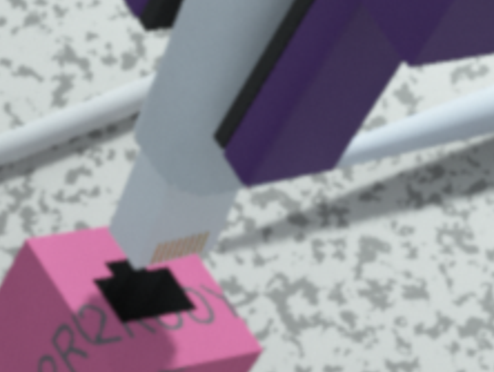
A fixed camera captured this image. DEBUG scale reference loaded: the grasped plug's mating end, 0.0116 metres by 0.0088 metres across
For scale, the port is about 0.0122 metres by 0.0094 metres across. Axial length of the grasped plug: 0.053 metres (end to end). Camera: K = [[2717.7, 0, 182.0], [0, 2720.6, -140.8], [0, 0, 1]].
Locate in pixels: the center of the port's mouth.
[145, 294]
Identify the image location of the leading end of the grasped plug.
[160, 241]
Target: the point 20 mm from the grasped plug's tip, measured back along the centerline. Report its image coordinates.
[209, 121]
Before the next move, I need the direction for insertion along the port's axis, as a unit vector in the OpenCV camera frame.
[-0.41, 0.76, 0.51]
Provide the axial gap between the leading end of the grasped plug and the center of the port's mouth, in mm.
9
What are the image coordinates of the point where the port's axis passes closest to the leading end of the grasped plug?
[174, 246]
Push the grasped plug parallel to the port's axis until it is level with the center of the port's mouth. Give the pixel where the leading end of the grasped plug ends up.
[131, 289]
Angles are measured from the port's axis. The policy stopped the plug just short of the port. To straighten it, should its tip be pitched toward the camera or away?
Its tip should be pitched toward the camera.
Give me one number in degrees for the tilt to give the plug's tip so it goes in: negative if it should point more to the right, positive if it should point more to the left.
+6°
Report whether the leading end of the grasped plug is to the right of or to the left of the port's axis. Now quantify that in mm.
2 mm left
